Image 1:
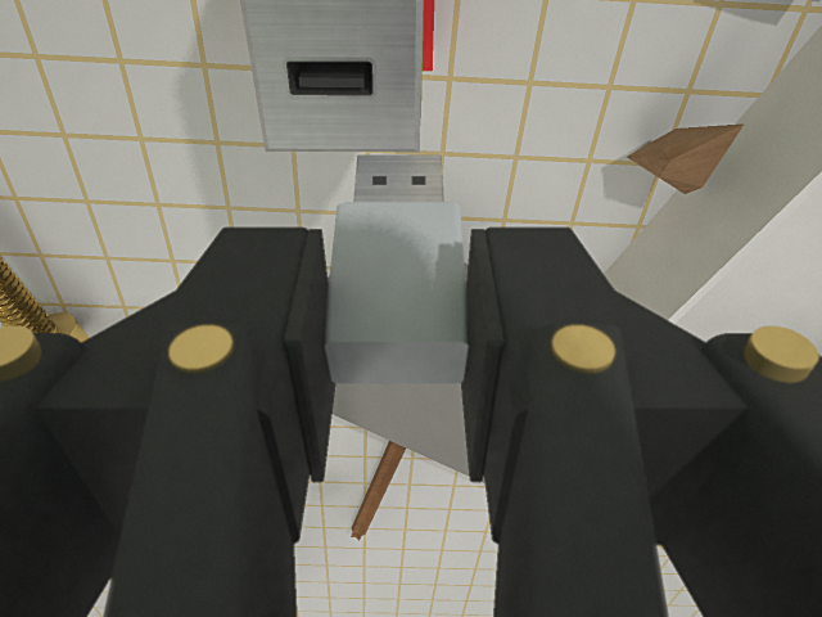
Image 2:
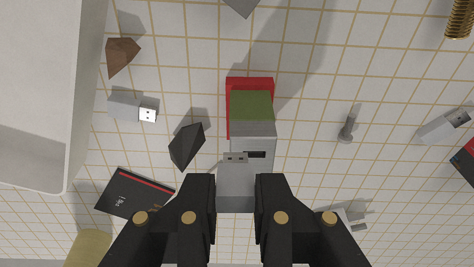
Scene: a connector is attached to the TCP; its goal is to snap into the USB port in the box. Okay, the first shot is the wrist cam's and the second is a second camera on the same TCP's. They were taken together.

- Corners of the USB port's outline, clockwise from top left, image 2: (242, 151), (265, 151), (265, 157), (242, 157)
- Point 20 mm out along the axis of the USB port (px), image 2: (256, 183)
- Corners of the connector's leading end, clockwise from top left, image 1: (356, 153), (441, 153), (440, 178), (358, 178)
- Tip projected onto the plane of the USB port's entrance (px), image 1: (400, 136)
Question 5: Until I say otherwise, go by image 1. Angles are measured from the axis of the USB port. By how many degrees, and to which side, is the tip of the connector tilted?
2° to the left
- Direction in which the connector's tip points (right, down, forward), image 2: [0.00, -0.47, 0.88]
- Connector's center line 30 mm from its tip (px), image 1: (397, 337)
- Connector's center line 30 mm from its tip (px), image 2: (235, 198)
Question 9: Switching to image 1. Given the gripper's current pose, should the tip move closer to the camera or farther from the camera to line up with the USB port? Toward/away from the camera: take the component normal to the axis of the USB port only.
Closer
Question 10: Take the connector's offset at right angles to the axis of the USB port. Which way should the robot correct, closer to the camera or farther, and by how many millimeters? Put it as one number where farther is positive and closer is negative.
-7.1 mm
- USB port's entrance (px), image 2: (254, 154)
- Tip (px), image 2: (235, 155)
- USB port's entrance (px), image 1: (330, 78)
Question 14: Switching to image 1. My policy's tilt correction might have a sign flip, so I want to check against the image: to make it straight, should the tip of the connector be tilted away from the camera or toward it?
The tip should be tilted away from the camera.
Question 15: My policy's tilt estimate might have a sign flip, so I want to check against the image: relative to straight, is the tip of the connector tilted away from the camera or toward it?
The tip is tilted toward the camera.
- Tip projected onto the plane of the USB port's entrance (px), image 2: (235, 142)
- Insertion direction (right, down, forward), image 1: [0.00, -0.66, 0.75]
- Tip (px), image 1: (399, 166)
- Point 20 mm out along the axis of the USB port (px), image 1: (314, 138)
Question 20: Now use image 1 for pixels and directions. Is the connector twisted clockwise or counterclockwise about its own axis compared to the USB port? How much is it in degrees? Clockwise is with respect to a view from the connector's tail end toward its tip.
0°
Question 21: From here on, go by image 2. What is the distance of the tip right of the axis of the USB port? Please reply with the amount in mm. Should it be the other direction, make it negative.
-9.7
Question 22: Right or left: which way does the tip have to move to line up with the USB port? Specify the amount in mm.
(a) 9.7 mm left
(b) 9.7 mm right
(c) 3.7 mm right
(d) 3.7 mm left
b
